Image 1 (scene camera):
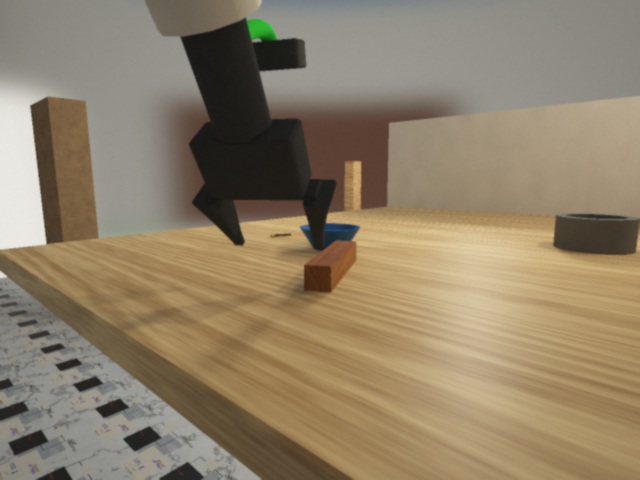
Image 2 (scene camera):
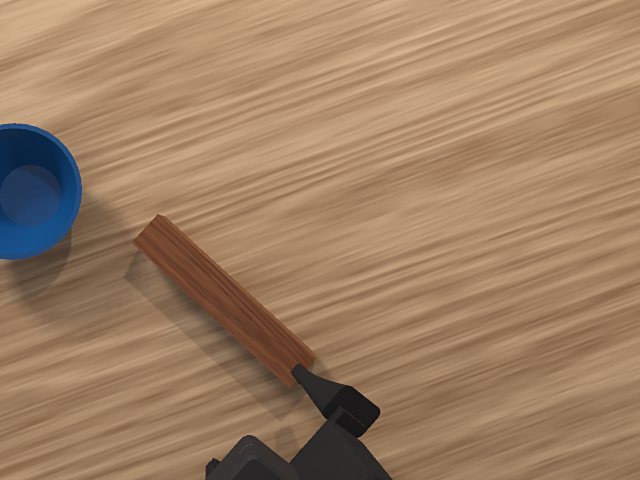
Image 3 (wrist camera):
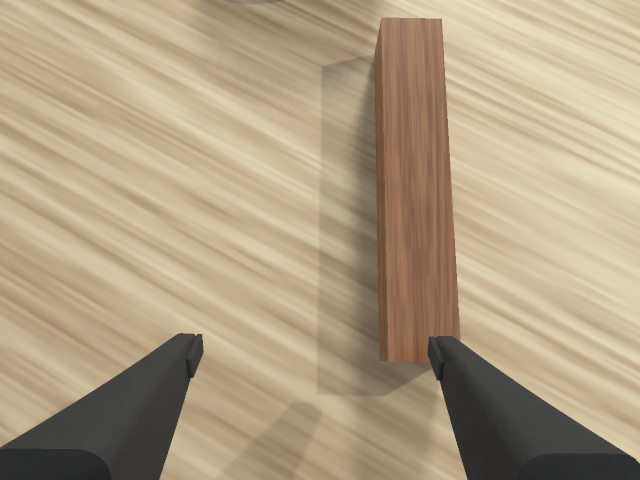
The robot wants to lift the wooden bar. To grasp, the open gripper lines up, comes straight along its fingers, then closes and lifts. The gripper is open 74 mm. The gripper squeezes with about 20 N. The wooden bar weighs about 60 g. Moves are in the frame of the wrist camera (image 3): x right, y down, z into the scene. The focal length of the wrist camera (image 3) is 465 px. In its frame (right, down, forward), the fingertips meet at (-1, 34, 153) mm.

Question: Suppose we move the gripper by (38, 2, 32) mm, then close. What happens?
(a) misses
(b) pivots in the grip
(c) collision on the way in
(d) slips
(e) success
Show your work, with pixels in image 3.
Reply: Open fingertips: (319, 330) and (504, 332)
Their height above the table: 11 mm
Way in: clear.
The fingers overlap it by 18 mm from their tips.
Width at the pads: 26 mm
Once gripped, the pads press on it head-on.
Weight: about 60 g
Center of mass: (411, 184)
The pads can hold that.
Answer: e
